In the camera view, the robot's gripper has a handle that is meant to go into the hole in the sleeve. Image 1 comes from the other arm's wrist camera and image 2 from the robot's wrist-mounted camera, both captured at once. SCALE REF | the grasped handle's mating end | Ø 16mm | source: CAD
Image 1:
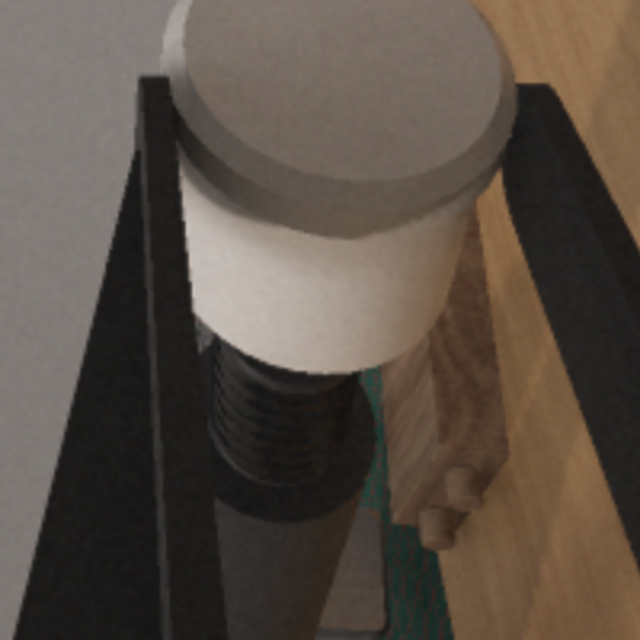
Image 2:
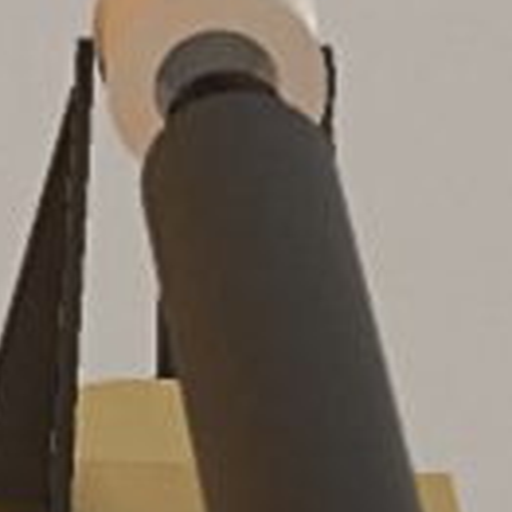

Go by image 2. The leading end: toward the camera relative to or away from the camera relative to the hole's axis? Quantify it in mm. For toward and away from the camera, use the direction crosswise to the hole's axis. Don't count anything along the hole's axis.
0.0 mm
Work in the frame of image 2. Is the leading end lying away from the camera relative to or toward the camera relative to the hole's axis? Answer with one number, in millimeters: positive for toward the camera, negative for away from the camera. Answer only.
0.0
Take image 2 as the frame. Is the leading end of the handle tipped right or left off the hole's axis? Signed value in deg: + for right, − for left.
0
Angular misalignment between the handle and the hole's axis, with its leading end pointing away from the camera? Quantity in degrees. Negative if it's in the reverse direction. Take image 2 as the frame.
0
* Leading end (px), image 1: (292, 320)
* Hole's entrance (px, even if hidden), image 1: (306, 239)
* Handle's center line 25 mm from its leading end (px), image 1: (270, 447)
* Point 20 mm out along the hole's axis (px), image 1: (286, 353)
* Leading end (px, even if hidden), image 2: (225, 126)
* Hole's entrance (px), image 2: (216, 89)
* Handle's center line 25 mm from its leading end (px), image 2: (243, 204)
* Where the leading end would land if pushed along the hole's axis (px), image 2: (216, 89)
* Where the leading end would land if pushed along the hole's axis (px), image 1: (306, 239)
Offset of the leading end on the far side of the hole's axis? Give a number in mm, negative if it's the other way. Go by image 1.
0.0
